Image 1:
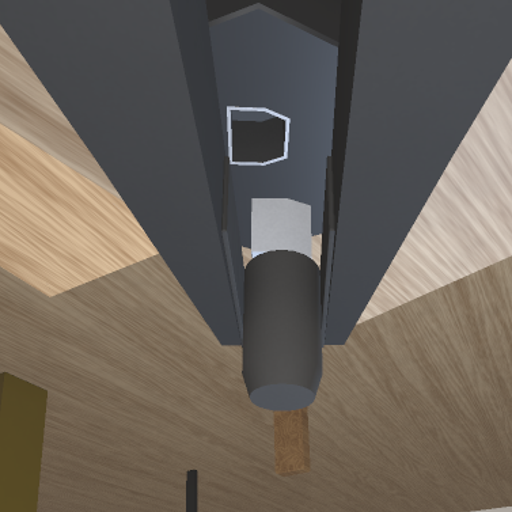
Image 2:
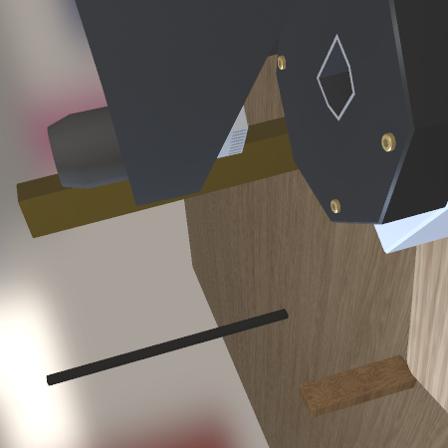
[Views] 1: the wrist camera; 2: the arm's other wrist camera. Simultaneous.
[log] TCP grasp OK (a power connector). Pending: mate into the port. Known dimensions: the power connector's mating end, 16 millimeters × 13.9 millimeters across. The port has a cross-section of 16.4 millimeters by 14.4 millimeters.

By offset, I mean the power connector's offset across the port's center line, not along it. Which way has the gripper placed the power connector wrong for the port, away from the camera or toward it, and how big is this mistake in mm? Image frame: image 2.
Toward the camera, 6.0 mm.
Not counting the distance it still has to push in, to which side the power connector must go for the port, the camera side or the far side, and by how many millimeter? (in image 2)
To the far side, 6.0 mm.
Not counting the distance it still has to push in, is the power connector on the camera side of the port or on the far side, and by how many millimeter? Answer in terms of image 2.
On the camera side, 6.0 mm.
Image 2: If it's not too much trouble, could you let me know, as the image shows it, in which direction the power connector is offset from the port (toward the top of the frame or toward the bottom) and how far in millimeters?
Toward the bottom of the frame, 2.7 mm
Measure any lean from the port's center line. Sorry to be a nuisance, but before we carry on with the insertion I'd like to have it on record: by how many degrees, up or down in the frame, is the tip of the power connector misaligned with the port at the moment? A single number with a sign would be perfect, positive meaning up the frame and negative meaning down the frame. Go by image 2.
-2°
